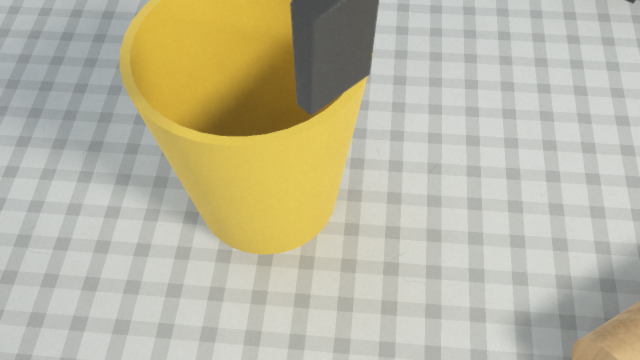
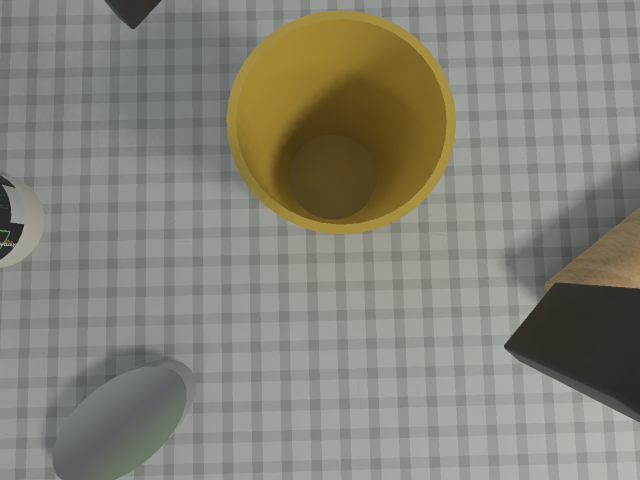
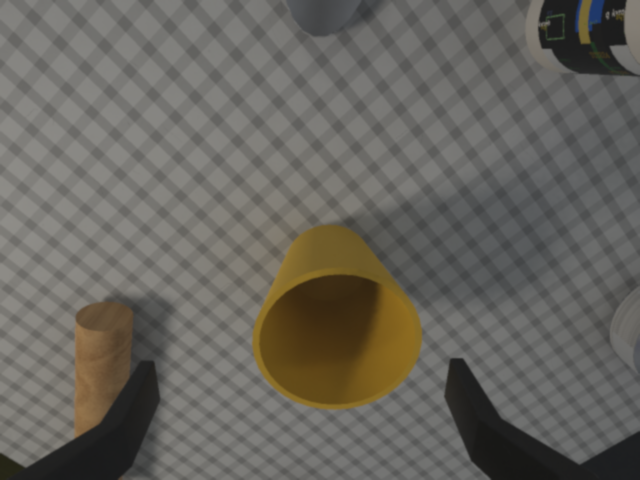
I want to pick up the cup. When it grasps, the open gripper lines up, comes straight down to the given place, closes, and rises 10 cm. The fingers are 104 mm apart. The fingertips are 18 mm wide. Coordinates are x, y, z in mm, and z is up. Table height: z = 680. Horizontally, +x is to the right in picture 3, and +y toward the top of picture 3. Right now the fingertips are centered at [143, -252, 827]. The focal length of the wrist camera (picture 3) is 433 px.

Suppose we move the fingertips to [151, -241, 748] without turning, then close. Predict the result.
It slips out as the fingers close.

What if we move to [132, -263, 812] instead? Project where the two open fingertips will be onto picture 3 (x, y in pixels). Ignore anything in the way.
[144, 380] and [404, 377]

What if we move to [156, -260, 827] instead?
[196, 399] and [478, 396]

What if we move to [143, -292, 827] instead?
[172, 464] and [435, 459]

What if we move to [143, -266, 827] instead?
[163, 412] and [442, 409]

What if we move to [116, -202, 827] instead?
[45, 254] and [379, 254]

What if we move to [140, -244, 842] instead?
[128, 393] and [452, 389]
